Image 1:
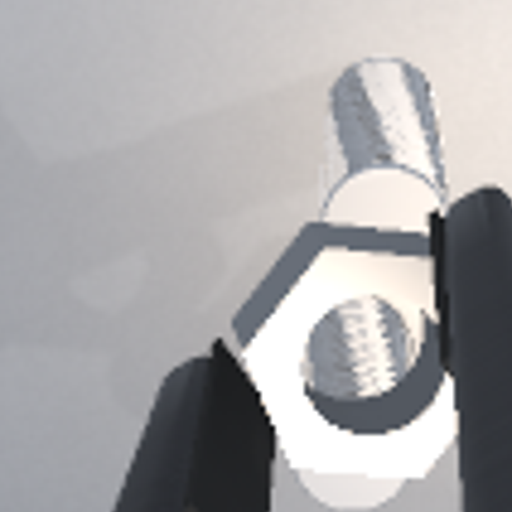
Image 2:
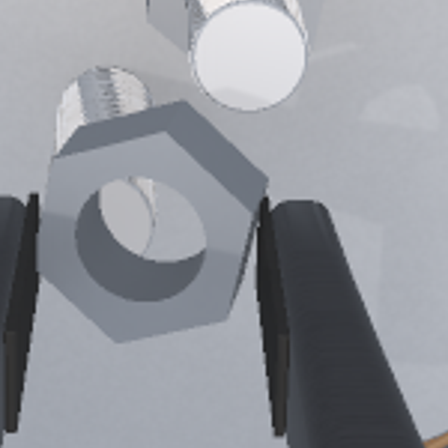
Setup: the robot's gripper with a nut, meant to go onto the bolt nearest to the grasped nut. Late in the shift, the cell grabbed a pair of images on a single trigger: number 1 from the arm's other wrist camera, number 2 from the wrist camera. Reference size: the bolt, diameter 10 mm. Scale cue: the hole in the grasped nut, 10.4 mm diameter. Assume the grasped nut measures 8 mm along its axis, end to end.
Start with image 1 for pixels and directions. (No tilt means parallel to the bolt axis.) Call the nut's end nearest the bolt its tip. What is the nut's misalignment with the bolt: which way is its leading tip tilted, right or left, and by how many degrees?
Left, 10 degrees

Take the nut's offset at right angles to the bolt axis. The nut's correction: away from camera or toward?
Toward the camera.

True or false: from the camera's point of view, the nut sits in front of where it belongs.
False

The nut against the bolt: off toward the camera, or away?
away

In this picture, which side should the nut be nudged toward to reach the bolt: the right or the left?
It should be nudged toward the right.

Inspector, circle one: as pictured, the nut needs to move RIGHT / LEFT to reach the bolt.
Right

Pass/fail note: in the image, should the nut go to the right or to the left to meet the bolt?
To the right

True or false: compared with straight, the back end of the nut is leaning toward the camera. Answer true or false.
true
